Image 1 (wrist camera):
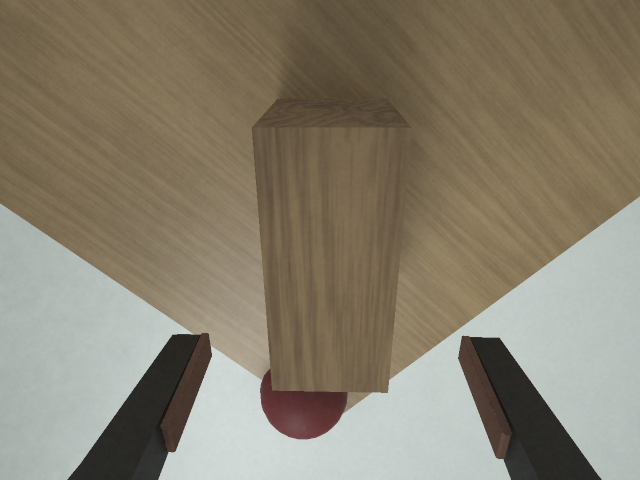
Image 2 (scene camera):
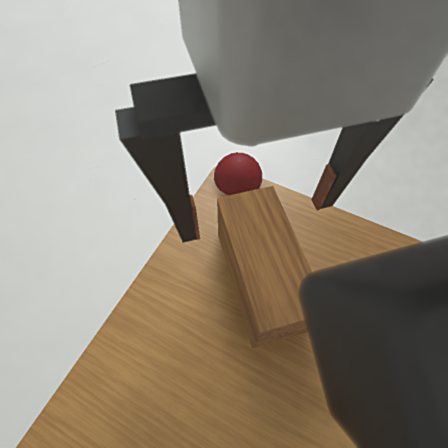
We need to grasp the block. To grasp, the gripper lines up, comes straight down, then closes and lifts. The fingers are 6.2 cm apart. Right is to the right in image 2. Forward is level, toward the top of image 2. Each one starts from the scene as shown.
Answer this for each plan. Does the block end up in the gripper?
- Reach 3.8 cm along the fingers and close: Yes
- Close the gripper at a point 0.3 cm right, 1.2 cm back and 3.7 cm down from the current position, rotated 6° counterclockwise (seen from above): Yes
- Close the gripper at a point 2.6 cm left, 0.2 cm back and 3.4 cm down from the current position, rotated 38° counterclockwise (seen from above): No
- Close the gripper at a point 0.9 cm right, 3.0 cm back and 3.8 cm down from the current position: Yes
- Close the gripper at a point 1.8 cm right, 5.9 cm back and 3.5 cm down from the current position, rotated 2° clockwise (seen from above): No
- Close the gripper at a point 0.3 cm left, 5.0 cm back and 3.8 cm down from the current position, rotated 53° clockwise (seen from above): No
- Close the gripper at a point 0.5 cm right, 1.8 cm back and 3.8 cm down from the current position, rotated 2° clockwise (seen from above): Yes
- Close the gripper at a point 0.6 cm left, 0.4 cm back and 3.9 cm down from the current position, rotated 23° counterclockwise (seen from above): Yes
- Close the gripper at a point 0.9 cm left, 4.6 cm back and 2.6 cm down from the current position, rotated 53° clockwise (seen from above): No
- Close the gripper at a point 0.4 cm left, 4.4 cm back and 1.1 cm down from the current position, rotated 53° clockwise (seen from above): No
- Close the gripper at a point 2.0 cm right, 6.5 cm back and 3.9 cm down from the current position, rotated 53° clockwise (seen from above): No
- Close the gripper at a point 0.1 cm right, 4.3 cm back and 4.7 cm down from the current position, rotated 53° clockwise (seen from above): No
